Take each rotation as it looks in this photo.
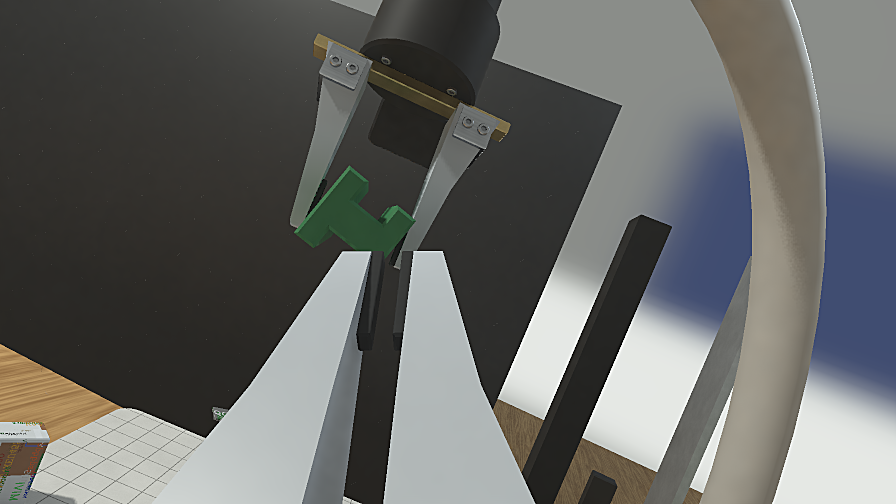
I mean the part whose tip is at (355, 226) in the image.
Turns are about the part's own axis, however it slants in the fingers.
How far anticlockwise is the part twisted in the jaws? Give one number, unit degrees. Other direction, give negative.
-17
